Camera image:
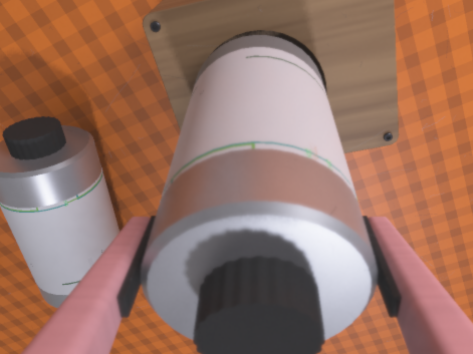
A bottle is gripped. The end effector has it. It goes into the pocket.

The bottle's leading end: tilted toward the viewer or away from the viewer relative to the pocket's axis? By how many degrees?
Toward, 4°
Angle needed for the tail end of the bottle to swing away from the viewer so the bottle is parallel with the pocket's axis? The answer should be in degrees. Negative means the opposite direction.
-4
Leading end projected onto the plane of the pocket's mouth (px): (259, 95)
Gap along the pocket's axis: 2 mm
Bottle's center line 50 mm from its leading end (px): (259, 162)
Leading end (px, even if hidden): (259, 97)
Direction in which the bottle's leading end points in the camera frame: [0.00, -0.60, 0.80]
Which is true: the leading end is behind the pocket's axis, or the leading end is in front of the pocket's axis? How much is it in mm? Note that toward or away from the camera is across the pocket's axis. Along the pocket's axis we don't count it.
In front, 1 mm
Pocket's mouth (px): (261, 96)
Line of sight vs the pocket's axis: 22°
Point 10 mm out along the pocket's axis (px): (262, 105)
